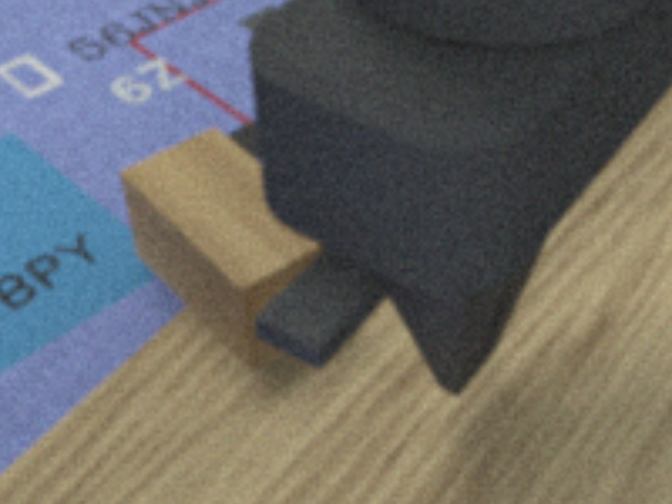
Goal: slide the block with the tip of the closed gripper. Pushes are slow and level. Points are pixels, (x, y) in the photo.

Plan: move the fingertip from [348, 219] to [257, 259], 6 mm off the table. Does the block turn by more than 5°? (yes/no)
no
